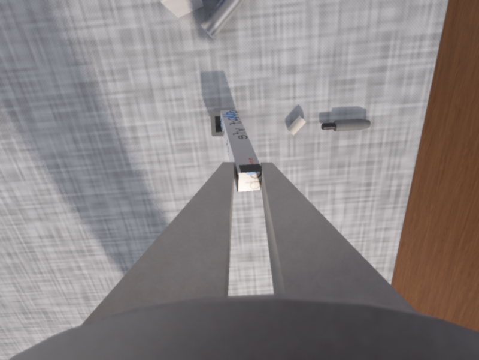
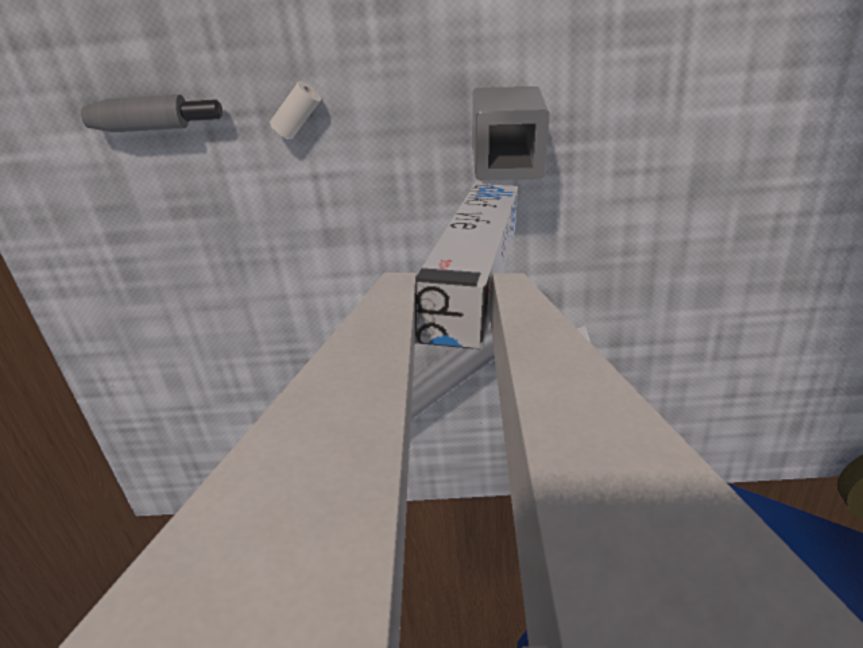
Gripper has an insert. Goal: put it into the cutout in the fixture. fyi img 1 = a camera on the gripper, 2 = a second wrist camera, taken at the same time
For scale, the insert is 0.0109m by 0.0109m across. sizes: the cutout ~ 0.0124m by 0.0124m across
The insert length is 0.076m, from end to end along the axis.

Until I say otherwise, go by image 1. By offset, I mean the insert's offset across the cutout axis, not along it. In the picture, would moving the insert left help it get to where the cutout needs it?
Yes

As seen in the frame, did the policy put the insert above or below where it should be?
Above

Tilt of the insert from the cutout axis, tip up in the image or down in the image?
up

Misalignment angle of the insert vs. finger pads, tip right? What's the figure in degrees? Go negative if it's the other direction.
-10

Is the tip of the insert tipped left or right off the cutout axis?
left
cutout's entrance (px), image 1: (223, 124)
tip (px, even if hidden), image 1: (228, 117)
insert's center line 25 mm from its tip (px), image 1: (233, 133)
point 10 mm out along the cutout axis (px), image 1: (222, 126)
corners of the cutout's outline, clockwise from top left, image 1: (214, 116), (230, 115), (231, 131), (215, 132)
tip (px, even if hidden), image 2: (495, 206)
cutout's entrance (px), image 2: (511, 146)
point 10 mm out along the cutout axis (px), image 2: (515, 161)
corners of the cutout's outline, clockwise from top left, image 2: (489, 124), (536, 123), (533, 167), (488, 169)
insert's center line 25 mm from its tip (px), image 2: (484, 231)
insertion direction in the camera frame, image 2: [0.01, -0.58, 0.82]
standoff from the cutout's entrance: 19.8 mm
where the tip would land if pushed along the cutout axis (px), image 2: (490, 174)
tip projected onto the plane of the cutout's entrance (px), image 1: (229, 113)
